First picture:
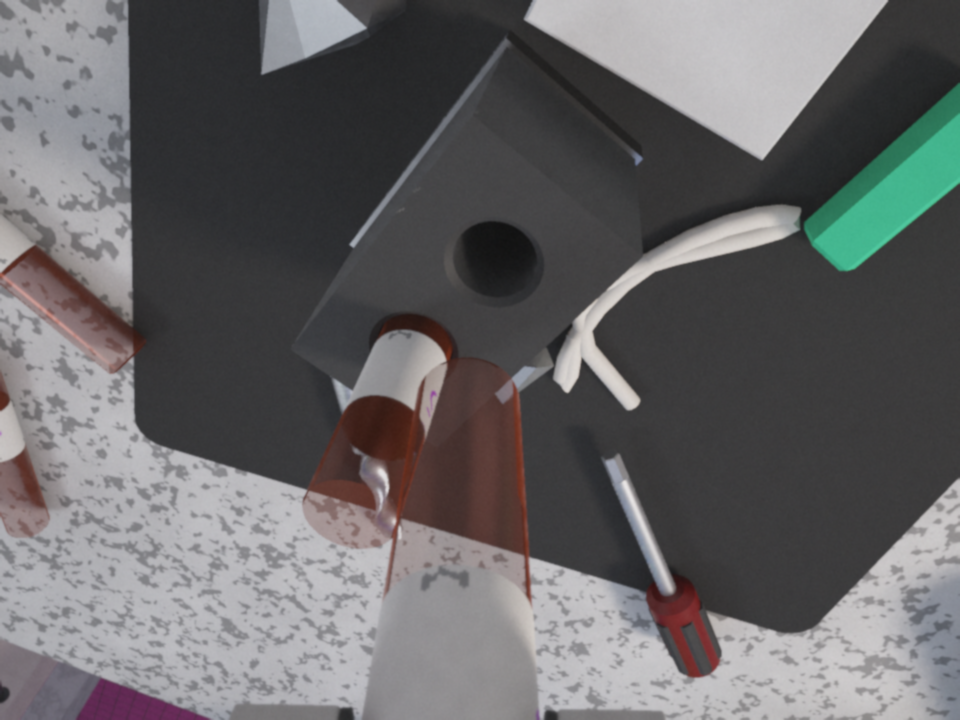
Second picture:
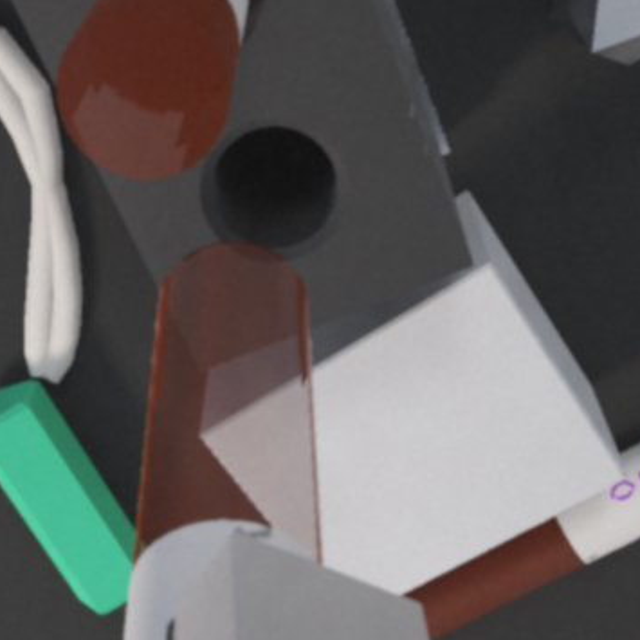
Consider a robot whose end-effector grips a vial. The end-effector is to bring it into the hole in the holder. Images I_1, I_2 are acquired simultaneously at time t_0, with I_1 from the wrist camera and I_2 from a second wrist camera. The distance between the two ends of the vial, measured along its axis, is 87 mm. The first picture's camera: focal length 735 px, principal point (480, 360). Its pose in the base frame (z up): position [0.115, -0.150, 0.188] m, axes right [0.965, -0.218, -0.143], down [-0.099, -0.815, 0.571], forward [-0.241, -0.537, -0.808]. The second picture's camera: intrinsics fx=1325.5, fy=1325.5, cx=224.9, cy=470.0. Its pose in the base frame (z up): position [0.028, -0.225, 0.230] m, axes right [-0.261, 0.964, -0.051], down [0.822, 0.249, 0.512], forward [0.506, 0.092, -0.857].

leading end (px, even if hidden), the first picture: (468, 399)
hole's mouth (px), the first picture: (493, 263)
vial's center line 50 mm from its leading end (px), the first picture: (453, 676)
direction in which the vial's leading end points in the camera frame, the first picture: [0.01, -0.49, 0.87]
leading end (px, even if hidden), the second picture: (233, 301)
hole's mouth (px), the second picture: (274, 192)
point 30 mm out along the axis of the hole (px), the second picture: (269, 281)
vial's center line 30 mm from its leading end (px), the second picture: (229, 485)
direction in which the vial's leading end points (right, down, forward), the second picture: [0.02, -0.65, 0.76]
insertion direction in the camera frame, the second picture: [0.05, -0.51, 0.86]
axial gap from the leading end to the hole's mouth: 38.0 mm
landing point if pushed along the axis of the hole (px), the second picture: (246, 185)
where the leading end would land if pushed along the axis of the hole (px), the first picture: (498, 280)

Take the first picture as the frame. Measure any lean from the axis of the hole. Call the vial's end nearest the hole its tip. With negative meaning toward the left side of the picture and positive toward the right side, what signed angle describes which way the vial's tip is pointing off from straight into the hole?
-6°

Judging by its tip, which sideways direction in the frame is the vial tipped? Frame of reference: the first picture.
Left

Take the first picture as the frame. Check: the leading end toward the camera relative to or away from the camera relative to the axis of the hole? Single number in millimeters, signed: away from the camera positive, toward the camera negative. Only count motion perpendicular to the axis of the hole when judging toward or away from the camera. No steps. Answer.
3.4

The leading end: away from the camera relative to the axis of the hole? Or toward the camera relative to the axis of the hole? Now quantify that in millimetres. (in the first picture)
away, 3.4 mm

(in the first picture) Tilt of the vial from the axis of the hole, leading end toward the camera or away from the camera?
away

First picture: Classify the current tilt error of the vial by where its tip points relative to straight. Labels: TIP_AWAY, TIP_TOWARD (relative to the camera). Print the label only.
TIP_AWAY

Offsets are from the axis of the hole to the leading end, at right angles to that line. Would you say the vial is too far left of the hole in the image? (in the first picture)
No

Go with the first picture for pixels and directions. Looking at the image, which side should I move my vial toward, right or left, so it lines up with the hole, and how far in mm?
Left, 1.7 mm

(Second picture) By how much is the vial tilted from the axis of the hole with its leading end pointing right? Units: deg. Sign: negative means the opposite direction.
-3
